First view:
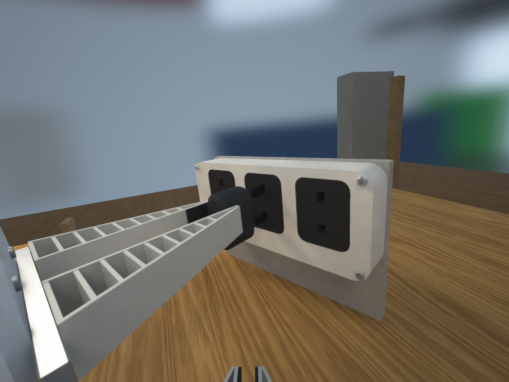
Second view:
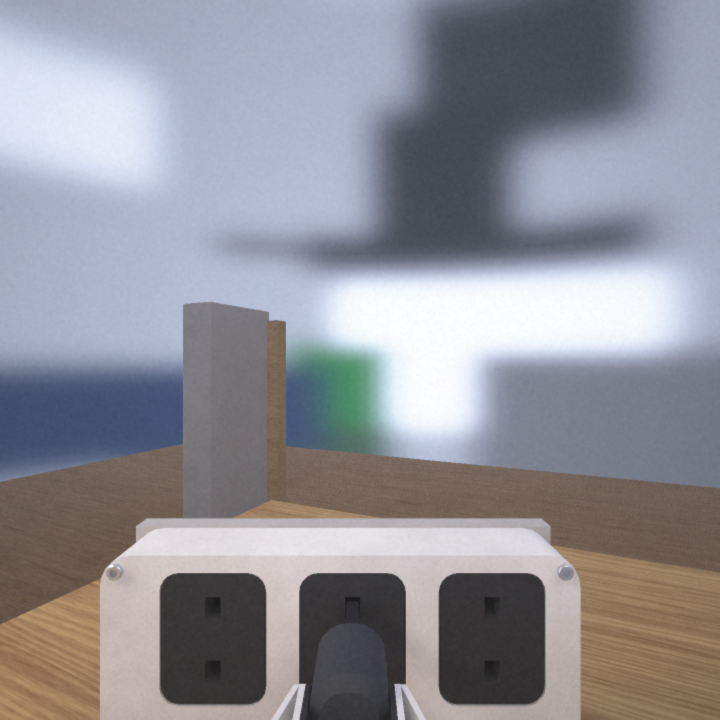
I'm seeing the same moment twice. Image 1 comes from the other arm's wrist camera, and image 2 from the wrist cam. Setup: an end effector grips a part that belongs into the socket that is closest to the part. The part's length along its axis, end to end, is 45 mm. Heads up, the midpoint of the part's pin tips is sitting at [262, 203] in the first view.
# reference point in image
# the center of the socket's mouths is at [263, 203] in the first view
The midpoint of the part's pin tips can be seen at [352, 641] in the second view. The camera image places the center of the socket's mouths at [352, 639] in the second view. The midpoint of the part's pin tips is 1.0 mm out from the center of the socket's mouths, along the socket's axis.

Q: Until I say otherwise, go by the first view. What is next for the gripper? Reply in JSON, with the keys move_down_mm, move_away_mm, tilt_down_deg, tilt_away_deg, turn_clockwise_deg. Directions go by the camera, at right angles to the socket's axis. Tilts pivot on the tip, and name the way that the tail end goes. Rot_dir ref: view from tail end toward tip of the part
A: {"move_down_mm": -0.2, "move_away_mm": 0.1, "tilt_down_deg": 0, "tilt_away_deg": 0, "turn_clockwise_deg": 0}
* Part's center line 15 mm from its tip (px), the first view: [249, 209]
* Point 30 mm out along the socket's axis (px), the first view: [234, 215]
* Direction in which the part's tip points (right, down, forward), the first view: [0.68, -0.26, 0.69]
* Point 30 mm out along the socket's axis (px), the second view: [350, 707]
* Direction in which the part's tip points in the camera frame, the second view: [0.00, 0.00, 1.00]
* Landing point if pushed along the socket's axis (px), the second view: [352, 640]
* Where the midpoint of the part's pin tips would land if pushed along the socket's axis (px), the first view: [263, 203]
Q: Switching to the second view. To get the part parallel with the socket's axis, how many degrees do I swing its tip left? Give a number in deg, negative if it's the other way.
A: 0
